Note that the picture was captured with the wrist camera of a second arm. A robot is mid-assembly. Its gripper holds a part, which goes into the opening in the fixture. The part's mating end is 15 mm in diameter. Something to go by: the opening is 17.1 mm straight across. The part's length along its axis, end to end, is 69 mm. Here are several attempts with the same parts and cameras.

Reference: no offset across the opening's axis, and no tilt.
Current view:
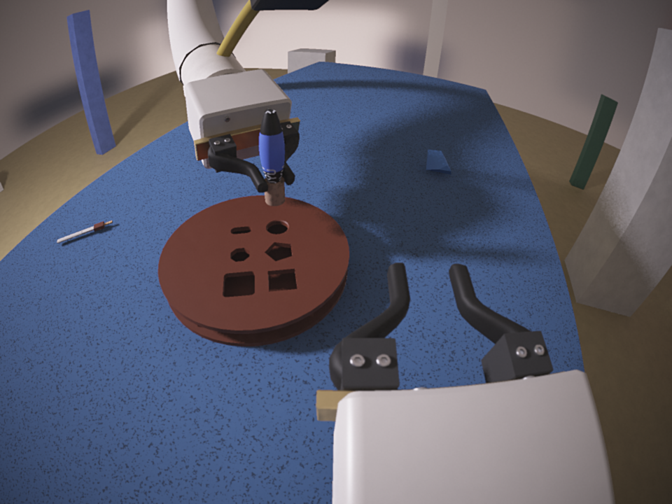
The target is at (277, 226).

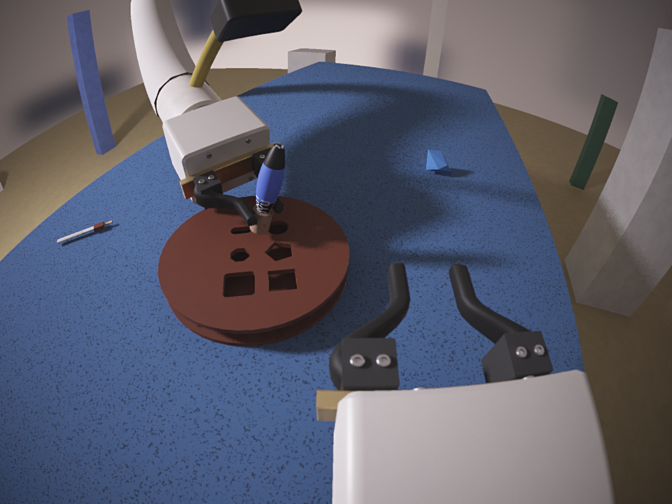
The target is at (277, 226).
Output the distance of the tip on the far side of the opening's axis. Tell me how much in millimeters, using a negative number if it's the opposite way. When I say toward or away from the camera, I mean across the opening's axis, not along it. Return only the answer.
-7.1

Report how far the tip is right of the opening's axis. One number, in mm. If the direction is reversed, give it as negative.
-14.2

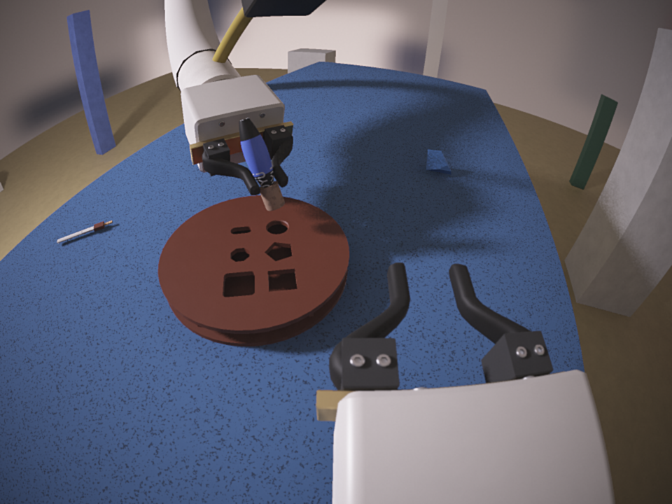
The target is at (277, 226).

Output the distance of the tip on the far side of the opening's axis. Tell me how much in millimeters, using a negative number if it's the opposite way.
-0.3

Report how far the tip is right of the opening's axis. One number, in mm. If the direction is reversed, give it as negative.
+0.1

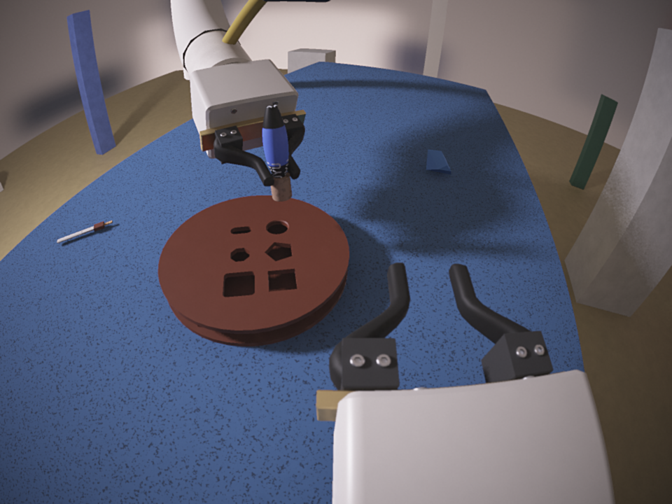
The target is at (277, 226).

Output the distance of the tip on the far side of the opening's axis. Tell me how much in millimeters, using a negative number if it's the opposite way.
+2.0

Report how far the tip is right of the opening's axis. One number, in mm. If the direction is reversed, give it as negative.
+5.4

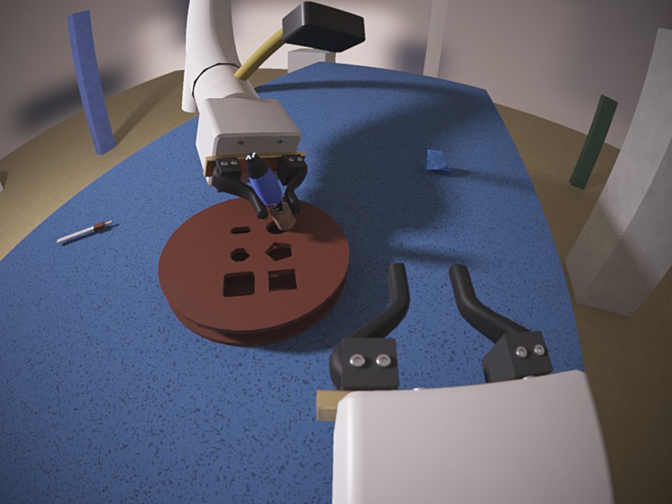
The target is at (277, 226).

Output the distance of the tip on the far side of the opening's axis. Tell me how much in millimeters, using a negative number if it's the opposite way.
+0.3

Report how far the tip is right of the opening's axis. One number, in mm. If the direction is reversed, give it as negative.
+7.7

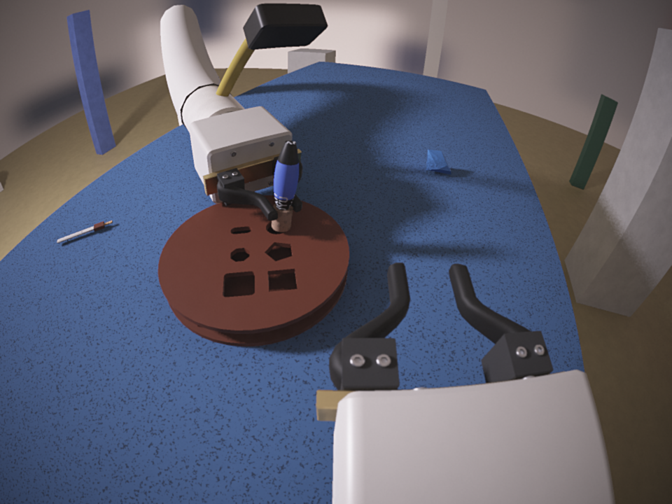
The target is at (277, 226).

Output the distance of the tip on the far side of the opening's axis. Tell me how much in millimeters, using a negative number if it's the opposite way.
-3.4

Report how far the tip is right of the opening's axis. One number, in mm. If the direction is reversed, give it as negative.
+2.9

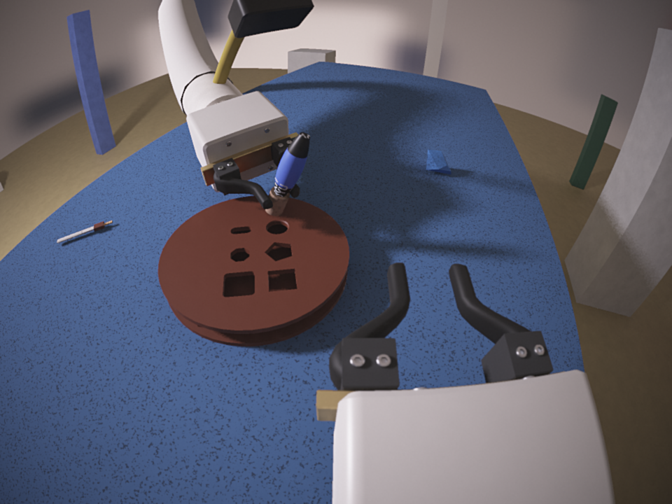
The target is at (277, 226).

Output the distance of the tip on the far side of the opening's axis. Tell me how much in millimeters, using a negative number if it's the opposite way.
+6.6

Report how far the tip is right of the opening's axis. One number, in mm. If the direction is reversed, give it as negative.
-2.0

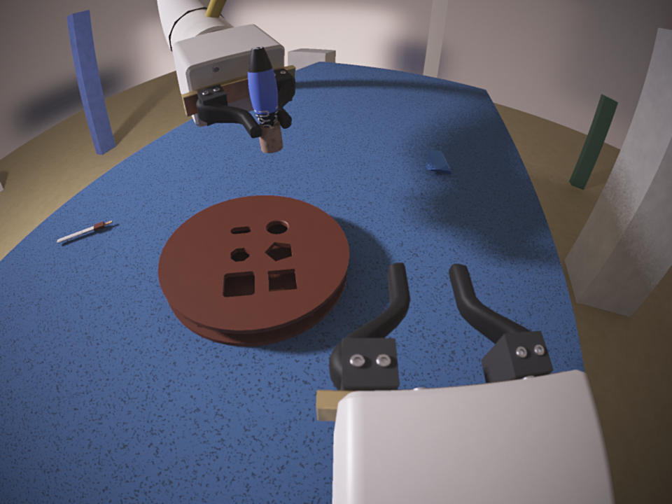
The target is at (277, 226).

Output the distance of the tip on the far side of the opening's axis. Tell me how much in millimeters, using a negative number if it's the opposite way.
-0.1

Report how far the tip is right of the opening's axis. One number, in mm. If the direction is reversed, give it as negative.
+0.3
